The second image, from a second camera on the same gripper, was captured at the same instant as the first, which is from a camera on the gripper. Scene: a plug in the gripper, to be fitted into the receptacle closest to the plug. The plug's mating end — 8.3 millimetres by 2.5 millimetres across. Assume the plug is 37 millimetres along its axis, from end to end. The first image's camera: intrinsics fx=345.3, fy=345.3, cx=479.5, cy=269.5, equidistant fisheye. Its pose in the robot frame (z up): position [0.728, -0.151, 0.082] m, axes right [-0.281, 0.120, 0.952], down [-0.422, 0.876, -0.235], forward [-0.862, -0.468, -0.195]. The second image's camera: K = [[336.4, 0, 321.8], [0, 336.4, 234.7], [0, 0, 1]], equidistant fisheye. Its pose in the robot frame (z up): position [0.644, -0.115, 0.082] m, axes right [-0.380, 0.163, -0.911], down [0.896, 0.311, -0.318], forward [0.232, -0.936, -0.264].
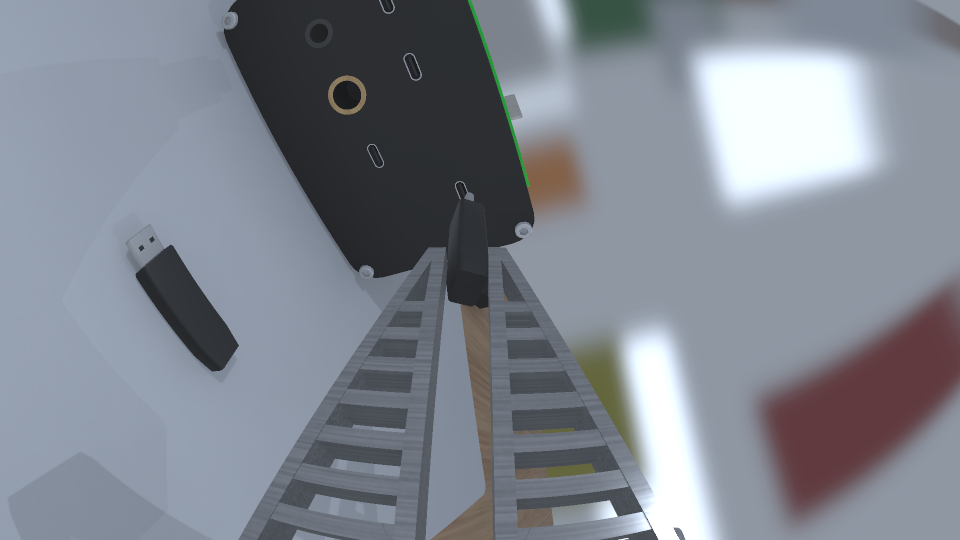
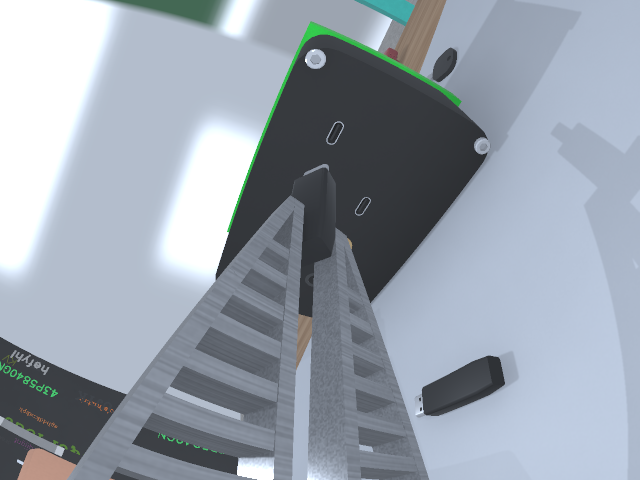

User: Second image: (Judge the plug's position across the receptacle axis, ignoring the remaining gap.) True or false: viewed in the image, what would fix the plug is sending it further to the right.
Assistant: True
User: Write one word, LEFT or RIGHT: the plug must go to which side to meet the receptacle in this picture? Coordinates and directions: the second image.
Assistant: RIGHT
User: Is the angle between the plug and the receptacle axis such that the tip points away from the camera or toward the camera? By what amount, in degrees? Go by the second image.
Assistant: Away, 1°
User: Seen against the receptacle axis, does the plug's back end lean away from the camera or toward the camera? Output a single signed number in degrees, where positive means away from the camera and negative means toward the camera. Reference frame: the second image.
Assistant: -1
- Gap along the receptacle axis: 21 mm
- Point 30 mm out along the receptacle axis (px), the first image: (458,240)
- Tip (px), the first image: (466,204)
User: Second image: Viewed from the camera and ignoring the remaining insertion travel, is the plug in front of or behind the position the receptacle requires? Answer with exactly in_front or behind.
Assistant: behind
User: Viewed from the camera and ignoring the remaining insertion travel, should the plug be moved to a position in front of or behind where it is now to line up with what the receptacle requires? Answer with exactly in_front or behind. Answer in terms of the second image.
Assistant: in_front
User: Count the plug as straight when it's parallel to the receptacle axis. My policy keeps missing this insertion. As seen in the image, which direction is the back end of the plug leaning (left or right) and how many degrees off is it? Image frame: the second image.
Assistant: Left, 2 degrees
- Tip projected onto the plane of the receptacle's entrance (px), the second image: (317,142)
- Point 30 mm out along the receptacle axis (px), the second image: (338,174)
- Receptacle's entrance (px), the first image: (462,192)
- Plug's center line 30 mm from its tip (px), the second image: (309,232)
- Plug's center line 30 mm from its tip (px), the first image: (467,267)
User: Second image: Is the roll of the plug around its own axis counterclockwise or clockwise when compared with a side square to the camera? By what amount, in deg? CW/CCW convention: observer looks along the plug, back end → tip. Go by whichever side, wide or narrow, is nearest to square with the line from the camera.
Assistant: Counterclockwise, 34°
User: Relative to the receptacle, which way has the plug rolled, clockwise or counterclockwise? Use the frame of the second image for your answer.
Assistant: Clockwise
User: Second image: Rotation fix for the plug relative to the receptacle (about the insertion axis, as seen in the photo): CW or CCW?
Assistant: CCW
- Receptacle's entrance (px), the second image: (334,133)
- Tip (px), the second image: (316,171)
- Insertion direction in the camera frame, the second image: [0.00, -0.64, 0.77]
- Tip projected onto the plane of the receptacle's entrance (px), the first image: (468,175)
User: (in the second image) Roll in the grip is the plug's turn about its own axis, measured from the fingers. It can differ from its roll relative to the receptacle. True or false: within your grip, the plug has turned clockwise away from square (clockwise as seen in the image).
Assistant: True
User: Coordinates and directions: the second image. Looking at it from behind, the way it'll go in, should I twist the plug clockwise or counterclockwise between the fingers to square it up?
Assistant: counterclockwise
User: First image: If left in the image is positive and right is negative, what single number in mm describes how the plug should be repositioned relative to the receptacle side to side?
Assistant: +1 mm
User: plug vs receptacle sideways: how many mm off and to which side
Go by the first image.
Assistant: 1 mm, right
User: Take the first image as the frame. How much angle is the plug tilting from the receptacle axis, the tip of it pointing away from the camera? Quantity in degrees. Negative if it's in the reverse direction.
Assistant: 1
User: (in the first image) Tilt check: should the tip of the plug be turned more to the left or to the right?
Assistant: right
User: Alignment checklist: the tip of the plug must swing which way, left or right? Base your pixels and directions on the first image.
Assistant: right
